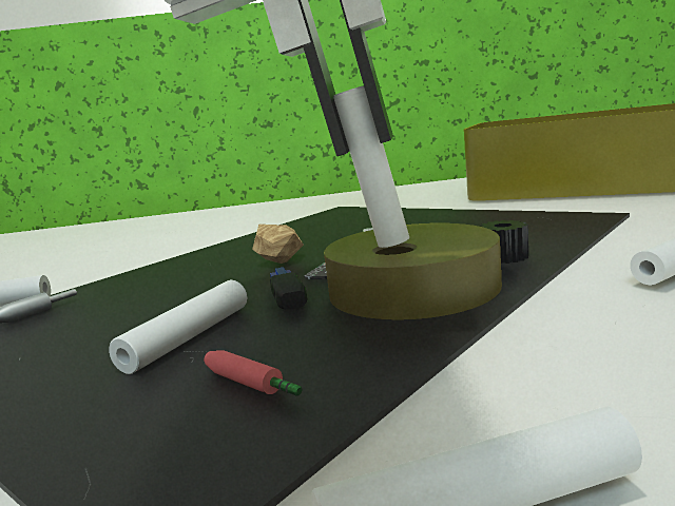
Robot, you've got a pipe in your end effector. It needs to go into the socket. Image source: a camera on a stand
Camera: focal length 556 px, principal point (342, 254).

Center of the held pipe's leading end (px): (393, 241)
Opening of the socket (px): (394, 248)
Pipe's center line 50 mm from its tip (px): (365, 144)
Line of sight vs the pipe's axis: 76 degrees
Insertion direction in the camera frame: [0.11, 0.96, 0.24]
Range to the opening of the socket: 28.1 cm
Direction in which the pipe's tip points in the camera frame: [0.29, 0.93, 0.24]
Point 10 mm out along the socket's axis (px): (392, 229)
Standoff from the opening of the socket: 3.7 mm
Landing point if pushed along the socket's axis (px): (394, 248)
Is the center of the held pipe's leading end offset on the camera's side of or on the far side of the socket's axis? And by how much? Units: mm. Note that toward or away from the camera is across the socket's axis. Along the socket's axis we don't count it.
Far side, 0.3 mm
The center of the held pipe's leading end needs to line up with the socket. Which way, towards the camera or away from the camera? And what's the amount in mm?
Towards, 0.3 mm
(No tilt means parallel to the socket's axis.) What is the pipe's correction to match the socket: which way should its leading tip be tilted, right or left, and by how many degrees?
Left, 11 degrees
